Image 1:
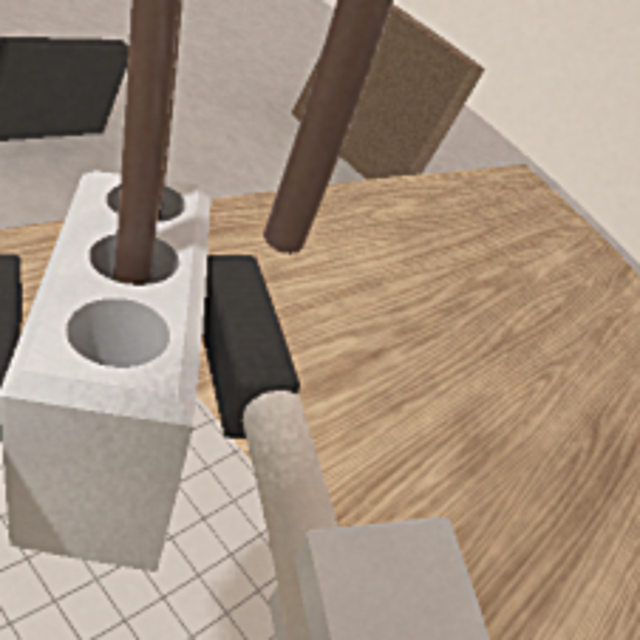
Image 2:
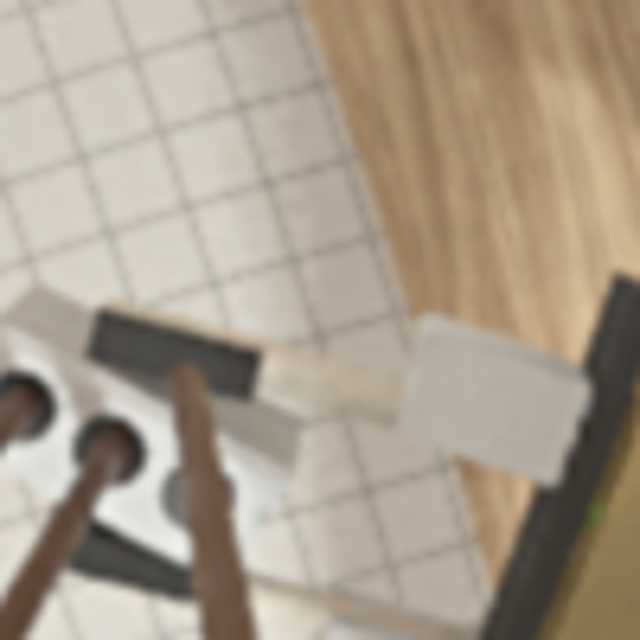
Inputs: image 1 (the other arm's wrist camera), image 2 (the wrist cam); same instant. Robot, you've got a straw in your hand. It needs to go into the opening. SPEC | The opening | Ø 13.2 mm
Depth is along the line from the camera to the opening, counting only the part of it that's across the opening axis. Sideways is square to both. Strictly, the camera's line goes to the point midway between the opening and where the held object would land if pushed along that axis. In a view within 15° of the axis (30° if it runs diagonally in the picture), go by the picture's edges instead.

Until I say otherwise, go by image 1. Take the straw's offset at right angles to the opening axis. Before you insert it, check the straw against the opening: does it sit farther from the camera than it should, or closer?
Farther

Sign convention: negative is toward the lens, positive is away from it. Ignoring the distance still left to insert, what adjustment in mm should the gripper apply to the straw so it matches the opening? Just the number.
-12.2
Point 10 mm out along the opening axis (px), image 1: (123, 267)
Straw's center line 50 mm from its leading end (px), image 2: (202, 475)

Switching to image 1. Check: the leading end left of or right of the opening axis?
Right

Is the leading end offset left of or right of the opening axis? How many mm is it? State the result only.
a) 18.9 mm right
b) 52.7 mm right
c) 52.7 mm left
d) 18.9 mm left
a
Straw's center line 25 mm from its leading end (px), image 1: (342, 71)

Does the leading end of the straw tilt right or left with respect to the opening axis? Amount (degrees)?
Left, 5°

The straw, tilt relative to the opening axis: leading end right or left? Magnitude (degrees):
Left, 5°
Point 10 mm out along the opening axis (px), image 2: (191, 517)
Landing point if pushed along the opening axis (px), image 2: (193, 365)

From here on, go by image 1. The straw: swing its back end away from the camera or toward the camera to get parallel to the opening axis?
Away

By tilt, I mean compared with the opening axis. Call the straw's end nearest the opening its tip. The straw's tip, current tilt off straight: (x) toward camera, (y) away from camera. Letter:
y
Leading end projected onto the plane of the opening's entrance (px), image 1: (268, 300)
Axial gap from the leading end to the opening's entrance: 10.2 mm
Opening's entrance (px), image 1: (118, 331)
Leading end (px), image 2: (185, 380)
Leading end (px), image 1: (283, 238)
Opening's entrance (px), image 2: (198, 497)

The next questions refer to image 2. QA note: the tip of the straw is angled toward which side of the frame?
Left

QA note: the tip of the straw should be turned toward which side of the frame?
Right

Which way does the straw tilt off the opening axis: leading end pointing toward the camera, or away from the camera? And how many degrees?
Away, 4°

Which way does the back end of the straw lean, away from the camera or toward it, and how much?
Toward the camera, 4 degrees.
